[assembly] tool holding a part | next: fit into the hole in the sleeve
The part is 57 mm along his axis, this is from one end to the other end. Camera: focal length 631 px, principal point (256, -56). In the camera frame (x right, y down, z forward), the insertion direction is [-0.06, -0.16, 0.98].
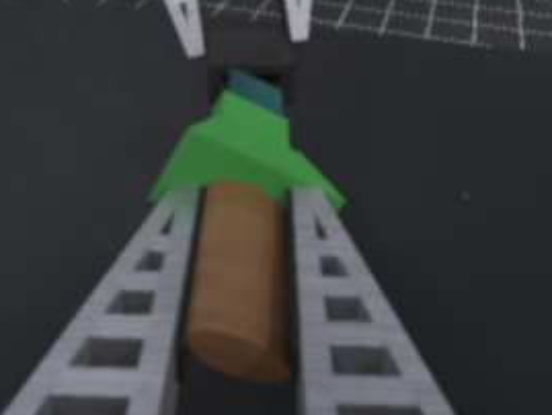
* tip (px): (252, 84)
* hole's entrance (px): (251, 84)
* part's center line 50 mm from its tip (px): (240, 303)
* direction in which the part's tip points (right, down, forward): [0.02, -0.30, 0.95]
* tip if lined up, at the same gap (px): (253, 97)
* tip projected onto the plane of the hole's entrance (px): (250, 72)
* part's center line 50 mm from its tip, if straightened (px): (275, 251)
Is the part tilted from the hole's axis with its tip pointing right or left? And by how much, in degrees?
right, 5.6°
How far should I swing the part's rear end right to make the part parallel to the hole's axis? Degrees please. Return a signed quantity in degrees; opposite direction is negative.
+5.6
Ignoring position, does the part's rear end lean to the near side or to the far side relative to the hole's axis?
far side
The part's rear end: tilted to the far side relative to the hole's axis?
yes
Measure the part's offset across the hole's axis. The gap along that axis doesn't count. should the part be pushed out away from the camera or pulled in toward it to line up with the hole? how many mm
pushed out away from the camera, 2.6 mm
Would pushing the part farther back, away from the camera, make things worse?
No
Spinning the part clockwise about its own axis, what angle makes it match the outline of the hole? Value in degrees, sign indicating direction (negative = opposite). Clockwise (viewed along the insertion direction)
-27.0
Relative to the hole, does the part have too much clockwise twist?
Yes.
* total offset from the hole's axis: 2.7 mm
